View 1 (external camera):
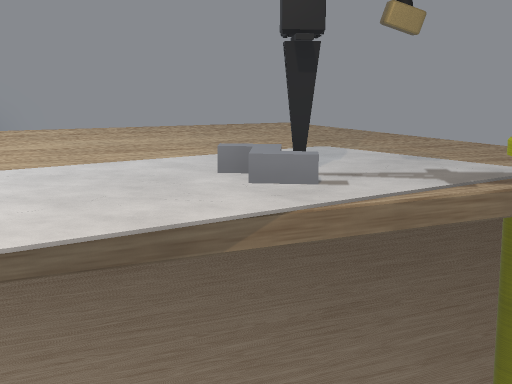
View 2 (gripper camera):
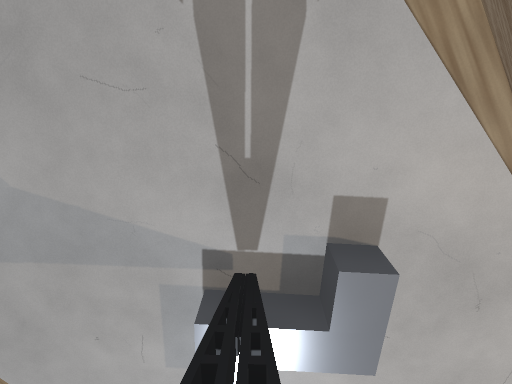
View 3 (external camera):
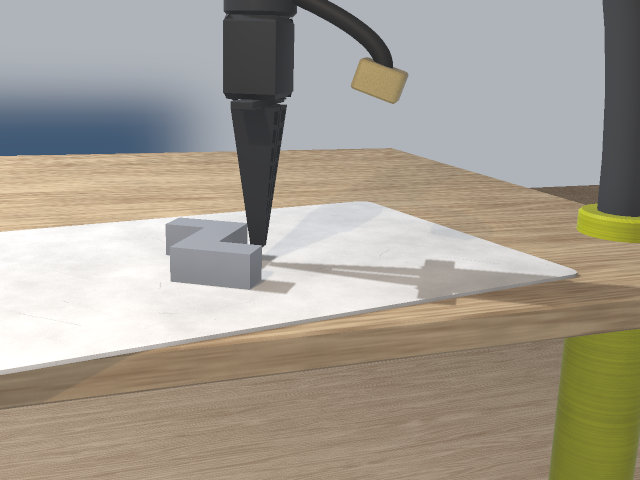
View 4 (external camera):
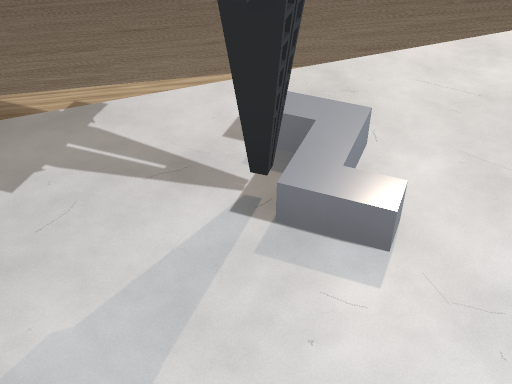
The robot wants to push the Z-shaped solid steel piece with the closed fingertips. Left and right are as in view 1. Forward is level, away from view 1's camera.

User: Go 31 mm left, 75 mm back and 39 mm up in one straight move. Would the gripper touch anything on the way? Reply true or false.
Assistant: false
